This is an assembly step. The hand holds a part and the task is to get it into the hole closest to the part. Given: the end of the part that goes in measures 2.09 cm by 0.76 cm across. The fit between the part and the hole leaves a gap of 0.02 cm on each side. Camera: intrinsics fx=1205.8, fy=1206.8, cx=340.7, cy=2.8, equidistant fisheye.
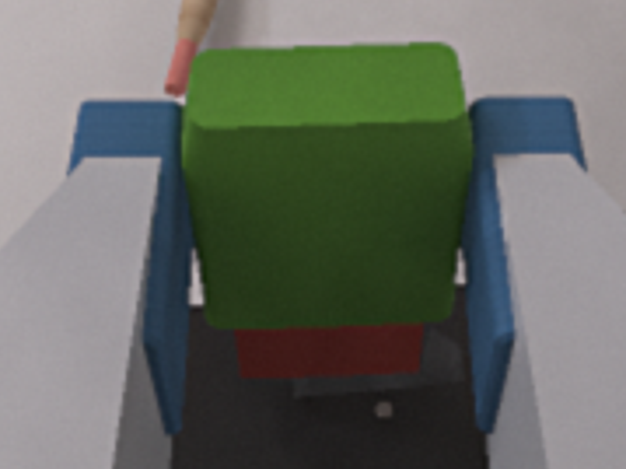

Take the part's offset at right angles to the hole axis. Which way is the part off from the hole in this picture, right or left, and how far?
Left, 6.0 mm

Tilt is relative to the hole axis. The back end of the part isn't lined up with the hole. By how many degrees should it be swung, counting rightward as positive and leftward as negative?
+4°

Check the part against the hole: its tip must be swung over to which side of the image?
Left

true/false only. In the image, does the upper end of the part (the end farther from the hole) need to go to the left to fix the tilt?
false

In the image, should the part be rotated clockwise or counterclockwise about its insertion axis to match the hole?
counterclockwise

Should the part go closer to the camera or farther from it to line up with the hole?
Farther

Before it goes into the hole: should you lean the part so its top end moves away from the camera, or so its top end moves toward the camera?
toward

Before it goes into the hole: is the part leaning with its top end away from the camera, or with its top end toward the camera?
away
